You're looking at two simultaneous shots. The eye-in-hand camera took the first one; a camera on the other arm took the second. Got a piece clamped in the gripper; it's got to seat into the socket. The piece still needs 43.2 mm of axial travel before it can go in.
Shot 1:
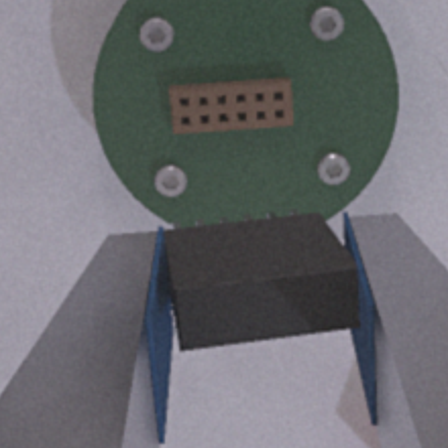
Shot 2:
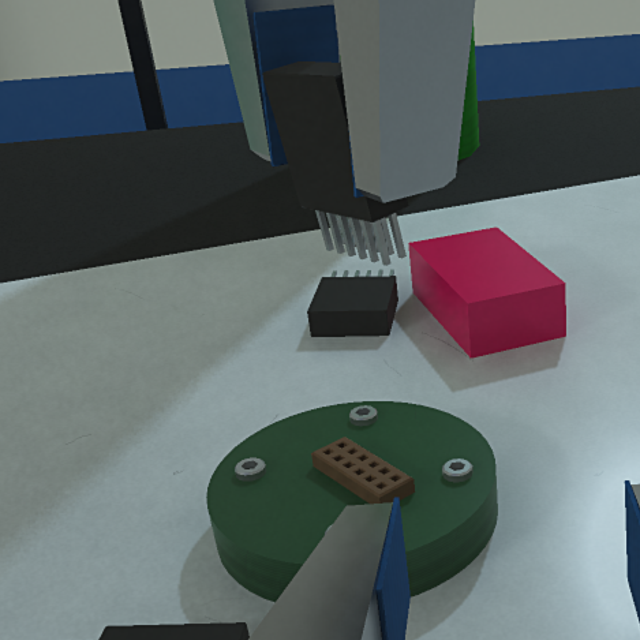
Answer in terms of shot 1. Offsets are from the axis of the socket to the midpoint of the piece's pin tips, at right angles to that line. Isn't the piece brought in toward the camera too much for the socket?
No
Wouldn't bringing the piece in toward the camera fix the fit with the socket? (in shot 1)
Yes
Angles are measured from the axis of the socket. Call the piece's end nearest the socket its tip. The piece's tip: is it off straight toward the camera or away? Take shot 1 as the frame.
Away, by 5°.
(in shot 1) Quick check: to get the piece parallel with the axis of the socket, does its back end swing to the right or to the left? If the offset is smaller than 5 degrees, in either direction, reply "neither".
left
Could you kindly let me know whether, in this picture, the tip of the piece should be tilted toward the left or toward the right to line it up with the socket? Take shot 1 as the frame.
The tip should be tilted toward the right.
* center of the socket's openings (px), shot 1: [232, 108]
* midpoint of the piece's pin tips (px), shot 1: [236, 229]
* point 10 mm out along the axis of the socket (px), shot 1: [232, 123]
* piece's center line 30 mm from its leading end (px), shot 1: [266, 300]
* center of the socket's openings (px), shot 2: [361, 464]
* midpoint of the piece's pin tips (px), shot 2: [365, 253]
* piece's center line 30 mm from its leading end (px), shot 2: [321, 85]
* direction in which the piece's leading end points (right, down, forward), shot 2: [0.15, 0.85, 0.50]
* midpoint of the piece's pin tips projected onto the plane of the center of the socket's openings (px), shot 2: [388, 450]
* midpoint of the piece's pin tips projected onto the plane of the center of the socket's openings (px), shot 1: [233, 143]
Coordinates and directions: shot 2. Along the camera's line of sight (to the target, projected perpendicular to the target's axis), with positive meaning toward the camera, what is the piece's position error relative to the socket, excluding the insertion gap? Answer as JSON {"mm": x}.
{"mm": -4}
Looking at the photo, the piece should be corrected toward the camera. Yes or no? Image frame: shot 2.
Yes
